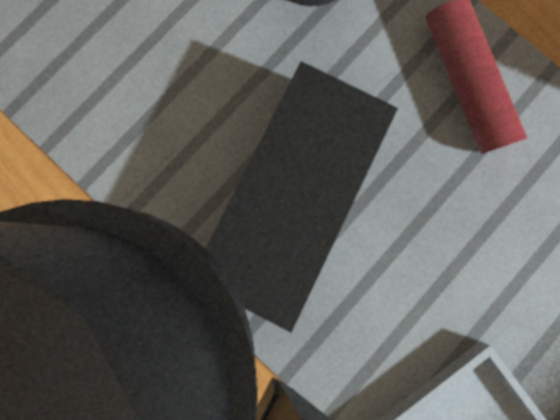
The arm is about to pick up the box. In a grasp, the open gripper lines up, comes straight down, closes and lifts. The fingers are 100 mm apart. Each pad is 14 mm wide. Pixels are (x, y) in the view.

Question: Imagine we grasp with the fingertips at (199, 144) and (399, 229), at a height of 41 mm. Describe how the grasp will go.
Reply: The fingers miss it, and close on air.
